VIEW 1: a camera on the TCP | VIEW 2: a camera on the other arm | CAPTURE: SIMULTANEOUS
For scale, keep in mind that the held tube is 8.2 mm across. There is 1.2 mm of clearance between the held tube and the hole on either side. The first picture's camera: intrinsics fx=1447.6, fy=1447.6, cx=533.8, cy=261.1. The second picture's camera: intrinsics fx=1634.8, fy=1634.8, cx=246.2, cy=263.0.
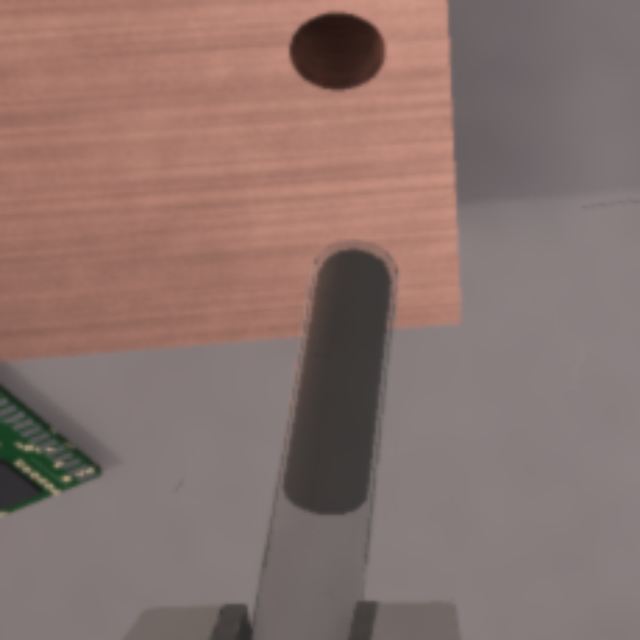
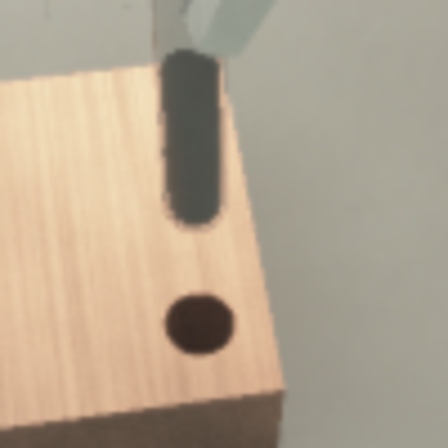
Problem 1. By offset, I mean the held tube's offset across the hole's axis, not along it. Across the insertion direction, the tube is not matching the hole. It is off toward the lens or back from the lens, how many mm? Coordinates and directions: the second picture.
Toward the lens, 1.0 mm.

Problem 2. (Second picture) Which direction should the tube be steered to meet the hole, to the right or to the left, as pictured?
It should be steered to the right.

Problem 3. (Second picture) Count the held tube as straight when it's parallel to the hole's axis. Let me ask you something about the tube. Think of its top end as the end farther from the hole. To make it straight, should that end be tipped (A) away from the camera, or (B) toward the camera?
B
